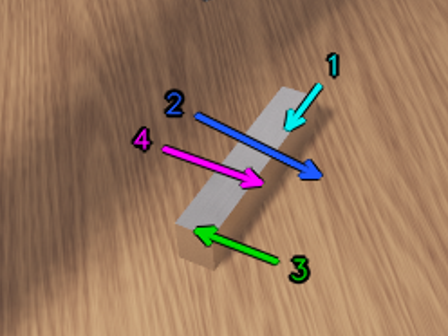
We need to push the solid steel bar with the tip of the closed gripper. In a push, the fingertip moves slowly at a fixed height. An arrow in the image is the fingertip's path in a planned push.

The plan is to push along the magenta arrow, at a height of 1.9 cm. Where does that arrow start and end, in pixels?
From (164, 149) to (259, 182)

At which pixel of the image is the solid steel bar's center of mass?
(250, 173)

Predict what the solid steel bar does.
It slides, and turns counterclockwise by about 25° (seen from above).
